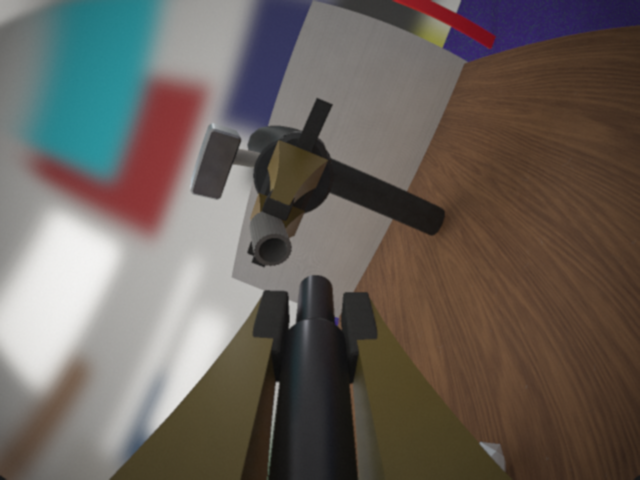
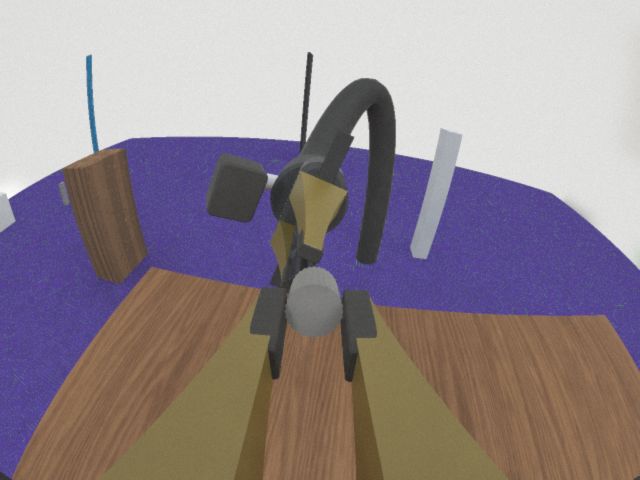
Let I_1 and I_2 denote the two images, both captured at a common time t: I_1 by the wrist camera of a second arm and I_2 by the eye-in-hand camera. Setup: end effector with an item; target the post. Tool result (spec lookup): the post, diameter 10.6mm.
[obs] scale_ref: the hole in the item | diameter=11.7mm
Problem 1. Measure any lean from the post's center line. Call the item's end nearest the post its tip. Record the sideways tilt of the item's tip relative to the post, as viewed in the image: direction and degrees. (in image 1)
Right, 18°

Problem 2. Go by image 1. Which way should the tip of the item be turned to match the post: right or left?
Left

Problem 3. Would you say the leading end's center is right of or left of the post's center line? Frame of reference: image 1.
Left

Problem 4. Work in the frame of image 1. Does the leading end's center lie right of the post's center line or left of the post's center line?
Left

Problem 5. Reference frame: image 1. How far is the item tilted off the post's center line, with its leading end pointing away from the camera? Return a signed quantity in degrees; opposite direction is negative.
4
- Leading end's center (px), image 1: [273, 250]
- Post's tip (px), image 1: [315, 288]
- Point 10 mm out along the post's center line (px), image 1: [316, 271]
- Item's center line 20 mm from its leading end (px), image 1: [266, 226]
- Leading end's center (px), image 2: [314, 288]
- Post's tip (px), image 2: [300, 284]
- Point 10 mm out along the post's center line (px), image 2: [298, 298]
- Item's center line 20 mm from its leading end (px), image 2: [314, 310]
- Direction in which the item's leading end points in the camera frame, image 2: [-0.01, -0.12, 0.99]
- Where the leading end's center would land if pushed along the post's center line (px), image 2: [315, 253]
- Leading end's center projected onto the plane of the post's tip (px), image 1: [261, 286]

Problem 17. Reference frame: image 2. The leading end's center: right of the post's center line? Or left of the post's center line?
Right
